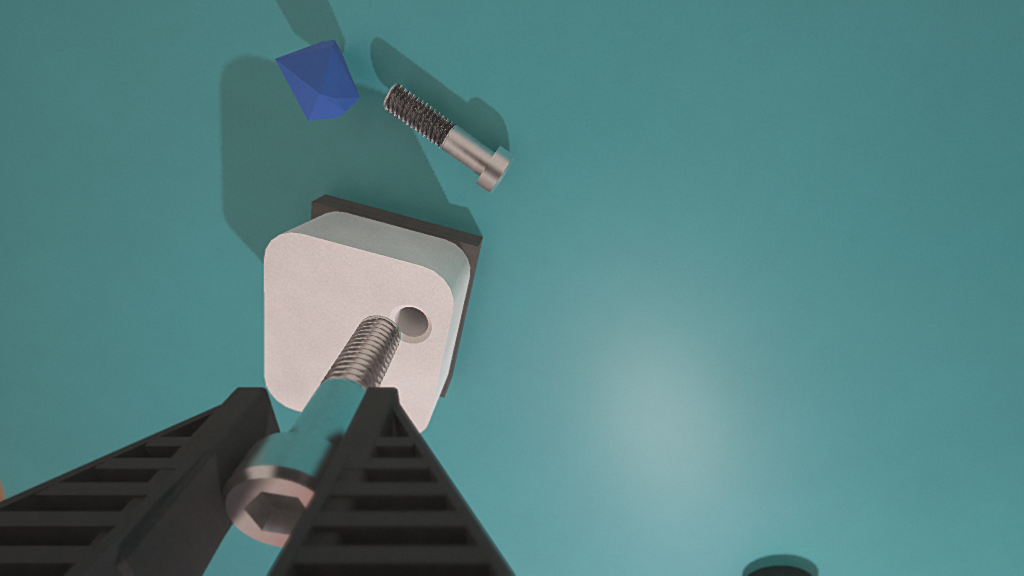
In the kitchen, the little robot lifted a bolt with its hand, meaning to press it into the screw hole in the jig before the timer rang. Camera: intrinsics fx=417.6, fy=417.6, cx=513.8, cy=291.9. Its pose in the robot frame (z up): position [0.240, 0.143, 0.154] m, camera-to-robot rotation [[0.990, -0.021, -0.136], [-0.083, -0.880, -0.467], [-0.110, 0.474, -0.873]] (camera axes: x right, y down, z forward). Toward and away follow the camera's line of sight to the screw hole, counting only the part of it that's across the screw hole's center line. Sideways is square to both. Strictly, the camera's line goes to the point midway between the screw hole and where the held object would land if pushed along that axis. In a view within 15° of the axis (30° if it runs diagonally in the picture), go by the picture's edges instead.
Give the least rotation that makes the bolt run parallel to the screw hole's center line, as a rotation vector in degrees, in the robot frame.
[-2, -5, 0]
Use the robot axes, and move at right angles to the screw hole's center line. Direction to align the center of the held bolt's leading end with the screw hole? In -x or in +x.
-x
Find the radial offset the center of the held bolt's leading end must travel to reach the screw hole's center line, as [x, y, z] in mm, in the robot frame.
[-9.6, -18.9, 1.7]
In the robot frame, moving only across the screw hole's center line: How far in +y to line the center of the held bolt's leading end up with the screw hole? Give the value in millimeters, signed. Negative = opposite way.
-18.9
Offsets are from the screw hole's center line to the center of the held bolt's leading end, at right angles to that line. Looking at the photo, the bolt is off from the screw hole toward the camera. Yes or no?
Yes
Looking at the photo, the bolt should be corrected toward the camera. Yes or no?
No
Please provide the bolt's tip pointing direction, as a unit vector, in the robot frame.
[-0.11, -0.04, -0.99]
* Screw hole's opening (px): (410, 324)
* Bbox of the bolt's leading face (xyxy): [358, 314, 401, 350]
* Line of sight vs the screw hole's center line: 34°
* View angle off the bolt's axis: 36°
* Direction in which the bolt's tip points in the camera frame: [0.00, -0.43, 0.90]
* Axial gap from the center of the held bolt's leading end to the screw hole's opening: 40.1 mm
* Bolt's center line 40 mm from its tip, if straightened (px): (270, 474)
